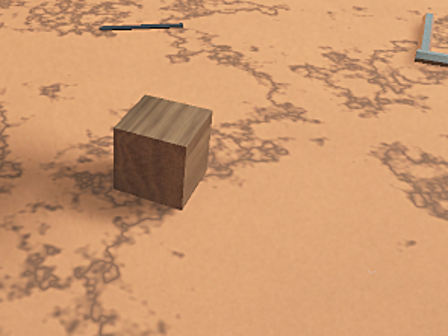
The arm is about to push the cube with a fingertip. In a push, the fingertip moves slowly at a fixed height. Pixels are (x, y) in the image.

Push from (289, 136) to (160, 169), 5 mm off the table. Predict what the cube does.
It slides, and turns clockwise by about 20° (seen from above).
